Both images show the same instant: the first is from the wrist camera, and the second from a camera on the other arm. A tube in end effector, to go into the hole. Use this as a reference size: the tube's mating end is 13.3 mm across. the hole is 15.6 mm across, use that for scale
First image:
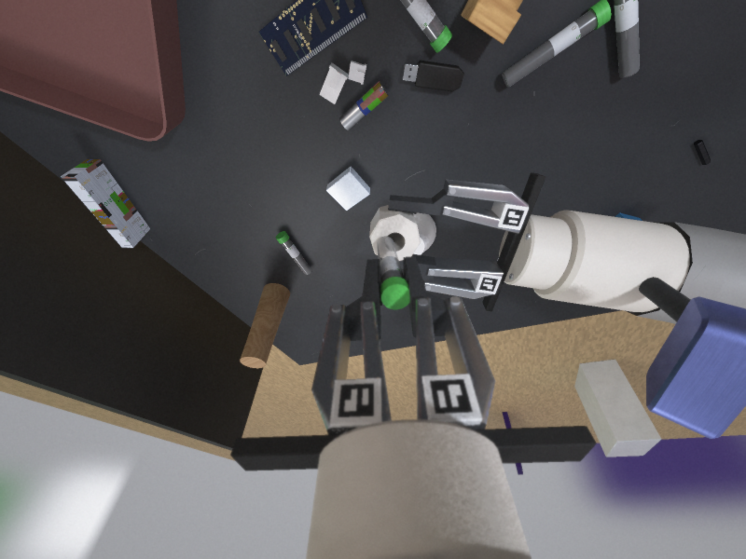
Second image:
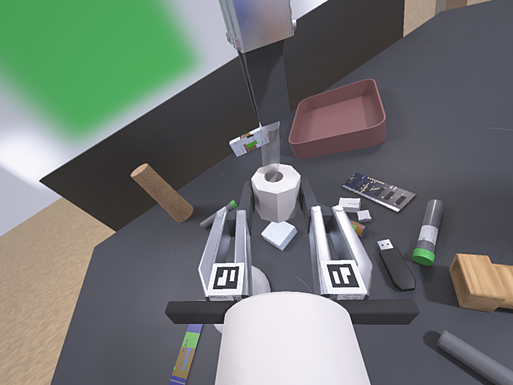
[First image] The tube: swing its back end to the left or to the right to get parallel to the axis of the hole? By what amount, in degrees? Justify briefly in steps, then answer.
Tip at (385, 244)
50 mm back along its center line: (391, 274)
If it were straight, that would be at (386, 275)
The difference has a component of 4.9 px to the right
At about 1.64 px/mm, that's 4.9 / 1.64 = 3.0 mm
Its back end leans asin(3.0 / 50) = 3° that way, so its tip points to the left
Final answer: left, 3°
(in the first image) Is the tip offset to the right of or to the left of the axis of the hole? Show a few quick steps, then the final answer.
Tip at (385, 244), hole at (395, 242)
Gap along the axis ≈ 2.2 mm
Pushed straight in, it lands at (385, 242)
Its miss has a component of 10.0 px to the left
Scale that way ≈ 1.31 px/mm
Offset = 10.0 / 1.31 = 7.6 mm
Final answer: left
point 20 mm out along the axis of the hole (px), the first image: (396, 252)
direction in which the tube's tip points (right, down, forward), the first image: [-0.04, -0.48, 0.88]
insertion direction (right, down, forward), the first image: [0.02, -0.49, 0.87]
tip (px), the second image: (271, 168)
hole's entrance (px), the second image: (273, 176)
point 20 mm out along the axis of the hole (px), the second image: (272, 154)
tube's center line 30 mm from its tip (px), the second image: (269, 136)
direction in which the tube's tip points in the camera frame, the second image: [0.08, 0.70, 0.71]
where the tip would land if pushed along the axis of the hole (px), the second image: (271, 171)
